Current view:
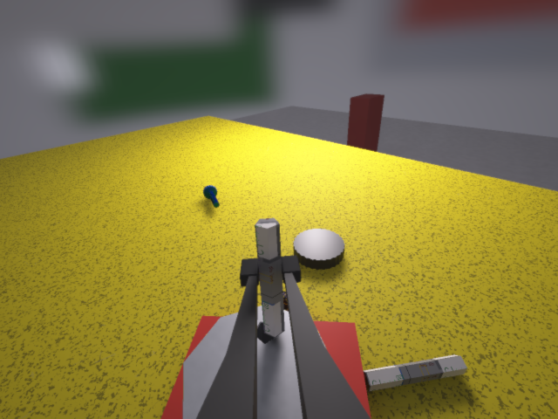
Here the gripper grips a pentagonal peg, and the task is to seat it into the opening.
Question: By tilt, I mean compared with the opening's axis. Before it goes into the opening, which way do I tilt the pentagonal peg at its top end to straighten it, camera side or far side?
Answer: Camera side
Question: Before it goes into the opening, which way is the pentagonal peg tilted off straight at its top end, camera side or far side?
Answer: Far side
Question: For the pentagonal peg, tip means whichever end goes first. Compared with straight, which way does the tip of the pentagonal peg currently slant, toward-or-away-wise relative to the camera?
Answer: Toward the camera
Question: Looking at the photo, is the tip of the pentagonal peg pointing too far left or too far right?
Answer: It's pointing too far left.
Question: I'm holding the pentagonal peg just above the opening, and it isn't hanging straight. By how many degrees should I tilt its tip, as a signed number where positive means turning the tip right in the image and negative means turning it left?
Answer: 2°
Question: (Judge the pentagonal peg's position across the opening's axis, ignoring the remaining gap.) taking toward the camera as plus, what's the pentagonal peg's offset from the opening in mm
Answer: +2 mm
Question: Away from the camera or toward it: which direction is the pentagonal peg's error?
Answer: Toward the camera.
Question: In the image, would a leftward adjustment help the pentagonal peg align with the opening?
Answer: Yes
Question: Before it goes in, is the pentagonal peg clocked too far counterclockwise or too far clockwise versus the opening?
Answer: counterclockwise
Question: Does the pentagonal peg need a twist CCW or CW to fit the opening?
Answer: It needs a 10° twist CW.
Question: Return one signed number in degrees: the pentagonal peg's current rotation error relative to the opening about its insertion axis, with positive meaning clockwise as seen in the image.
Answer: -10
